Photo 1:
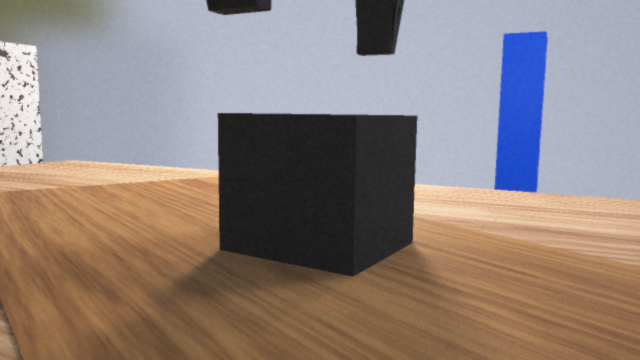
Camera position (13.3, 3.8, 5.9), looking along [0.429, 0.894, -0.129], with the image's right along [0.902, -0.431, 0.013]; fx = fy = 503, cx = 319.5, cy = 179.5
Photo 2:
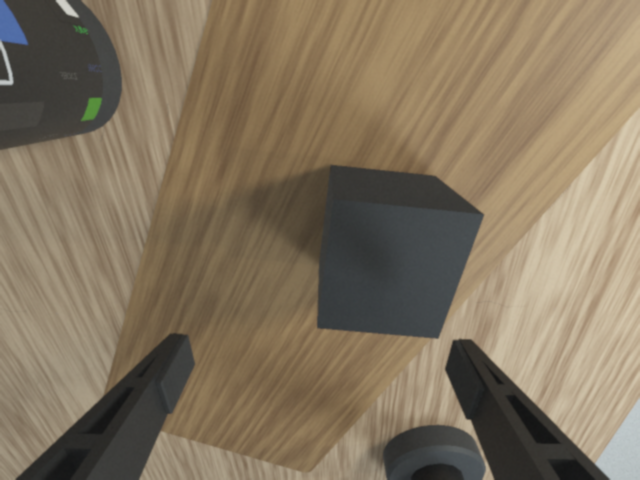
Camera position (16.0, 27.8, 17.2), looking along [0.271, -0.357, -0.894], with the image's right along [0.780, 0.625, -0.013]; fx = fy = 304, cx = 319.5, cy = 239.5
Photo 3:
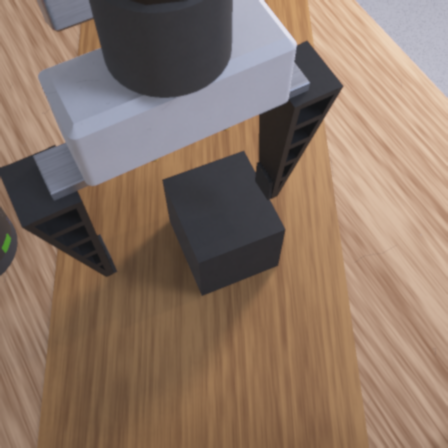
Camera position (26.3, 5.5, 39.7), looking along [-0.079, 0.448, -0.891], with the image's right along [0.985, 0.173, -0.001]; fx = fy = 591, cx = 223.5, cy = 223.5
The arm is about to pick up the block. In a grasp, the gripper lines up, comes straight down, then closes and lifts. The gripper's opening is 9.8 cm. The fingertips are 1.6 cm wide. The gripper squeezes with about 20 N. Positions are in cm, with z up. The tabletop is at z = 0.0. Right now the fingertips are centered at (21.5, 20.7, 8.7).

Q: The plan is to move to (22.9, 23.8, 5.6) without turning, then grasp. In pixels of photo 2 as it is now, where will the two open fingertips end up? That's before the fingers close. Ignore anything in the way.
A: (279, 271) and (498, 275)

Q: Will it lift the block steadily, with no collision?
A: Yes

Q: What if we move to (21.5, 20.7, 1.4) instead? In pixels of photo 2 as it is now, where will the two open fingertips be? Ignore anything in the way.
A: (239, 255) and (403, 258)

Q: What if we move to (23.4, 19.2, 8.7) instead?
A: (216, 389) and (451, 394)

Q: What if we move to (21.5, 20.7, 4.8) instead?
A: (222, 289) and (419, 293)

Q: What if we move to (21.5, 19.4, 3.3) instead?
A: (218, 288) and (394, 291)
